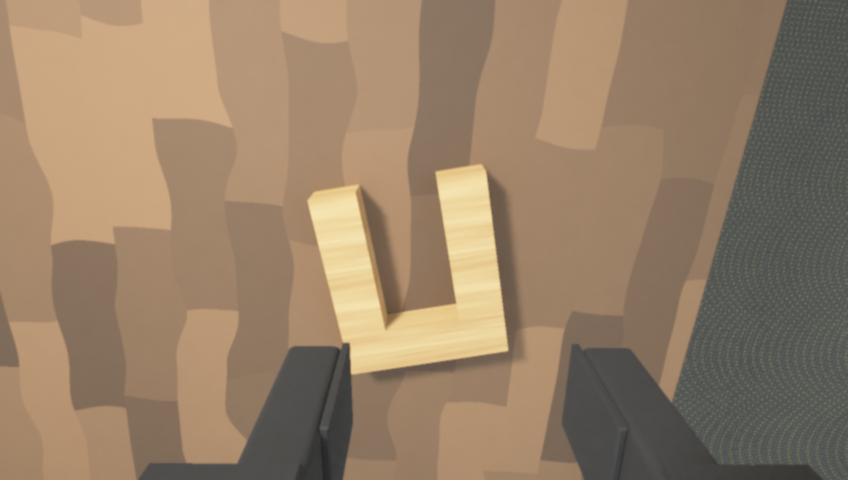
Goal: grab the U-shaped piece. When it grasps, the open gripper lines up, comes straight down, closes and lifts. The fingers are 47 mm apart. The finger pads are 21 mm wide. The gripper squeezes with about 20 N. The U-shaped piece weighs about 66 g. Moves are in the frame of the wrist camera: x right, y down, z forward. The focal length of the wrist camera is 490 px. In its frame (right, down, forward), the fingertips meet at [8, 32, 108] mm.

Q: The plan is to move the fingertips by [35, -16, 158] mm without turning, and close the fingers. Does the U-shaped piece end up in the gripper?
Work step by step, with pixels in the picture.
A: Open fingertips: [459, 268] and [546, 269]
Their height above the table: 10 mm
Way in: a finger hits the U-shaped piece at [459, 292].
Answer: No.

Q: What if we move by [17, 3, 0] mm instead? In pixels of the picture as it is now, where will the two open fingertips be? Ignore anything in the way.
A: [427, 396] and [641, 396]

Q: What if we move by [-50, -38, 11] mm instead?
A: [149, 210] and [345, 212]

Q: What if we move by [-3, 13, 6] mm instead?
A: [342, 431] and [545, 432]

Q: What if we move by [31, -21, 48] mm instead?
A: [471, 273] and [618, 274]

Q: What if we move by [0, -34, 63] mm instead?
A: [378, 231] and [513, 233]

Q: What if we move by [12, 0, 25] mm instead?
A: [408, 356] and [581, 357]

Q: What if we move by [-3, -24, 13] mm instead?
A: [348, 270] and [539, 271]
